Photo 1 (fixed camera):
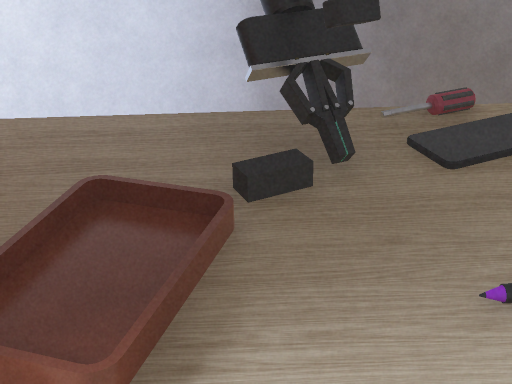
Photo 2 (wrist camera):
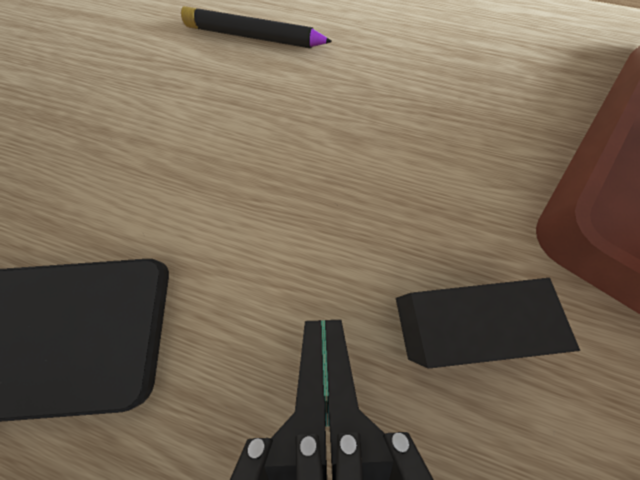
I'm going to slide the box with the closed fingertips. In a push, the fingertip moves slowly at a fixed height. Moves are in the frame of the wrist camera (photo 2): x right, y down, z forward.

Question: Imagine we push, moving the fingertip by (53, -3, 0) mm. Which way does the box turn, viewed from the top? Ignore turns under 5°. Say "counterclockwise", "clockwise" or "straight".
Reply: straight

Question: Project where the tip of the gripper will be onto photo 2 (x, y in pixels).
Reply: (429, 330)
